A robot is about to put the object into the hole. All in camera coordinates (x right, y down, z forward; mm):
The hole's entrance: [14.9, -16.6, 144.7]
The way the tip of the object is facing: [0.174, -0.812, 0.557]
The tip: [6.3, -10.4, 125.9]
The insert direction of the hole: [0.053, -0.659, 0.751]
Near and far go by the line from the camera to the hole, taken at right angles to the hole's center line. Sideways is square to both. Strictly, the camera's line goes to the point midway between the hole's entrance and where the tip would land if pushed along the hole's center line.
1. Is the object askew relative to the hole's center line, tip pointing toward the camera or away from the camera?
Toward
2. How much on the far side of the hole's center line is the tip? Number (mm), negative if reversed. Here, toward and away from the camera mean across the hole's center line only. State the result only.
-8.2
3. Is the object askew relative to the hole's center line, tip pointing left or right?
Right
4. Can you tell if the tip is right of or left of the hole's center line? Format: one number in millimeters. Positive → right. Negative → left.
-7.1
